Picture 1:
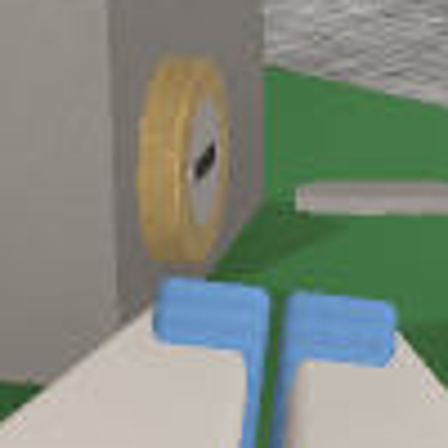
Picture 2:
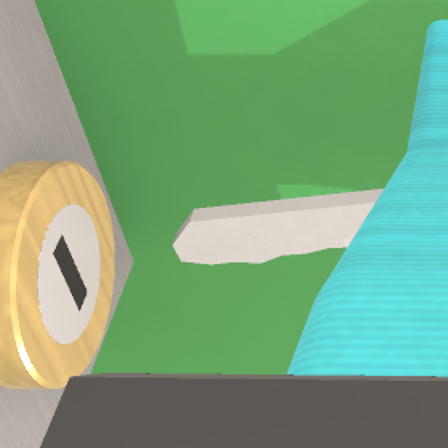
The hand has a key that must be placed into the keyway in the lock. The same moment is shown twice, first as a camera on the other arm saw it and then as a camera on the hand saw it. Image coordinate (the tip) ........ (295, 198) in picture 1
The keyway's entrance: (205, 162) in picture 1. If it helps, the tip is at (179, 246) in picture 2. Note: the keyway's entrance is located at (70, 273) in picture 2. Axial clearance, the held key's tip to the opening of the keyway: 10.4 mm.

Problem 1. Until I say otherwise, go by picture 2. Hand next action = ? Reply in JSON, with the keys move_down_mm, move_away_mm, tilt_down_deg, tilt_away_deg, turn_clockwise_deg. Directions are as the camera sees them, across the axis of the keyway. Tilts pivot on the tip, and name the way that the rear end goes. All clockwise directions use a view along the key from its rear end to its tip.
{"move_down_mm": 2.9, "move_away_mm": -2.3, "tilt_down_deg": 6, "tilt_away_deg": 6, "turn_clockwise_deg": -2}
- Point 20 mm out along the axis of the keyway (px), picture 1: (378, 172)
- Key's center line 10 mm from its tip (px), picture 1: (383, 200)
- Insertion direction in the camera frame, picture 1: [-0.98, -0.08, 0.20]
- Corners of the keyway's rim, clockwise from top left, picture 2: (61, 233), (87, 292), (79, 312), (52, 253)
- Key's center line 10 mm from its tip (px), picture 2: (269, 237)
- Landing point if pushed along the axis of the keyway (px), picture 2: (82, 245)
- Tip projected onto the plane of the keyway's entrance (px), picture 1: (206, 192)
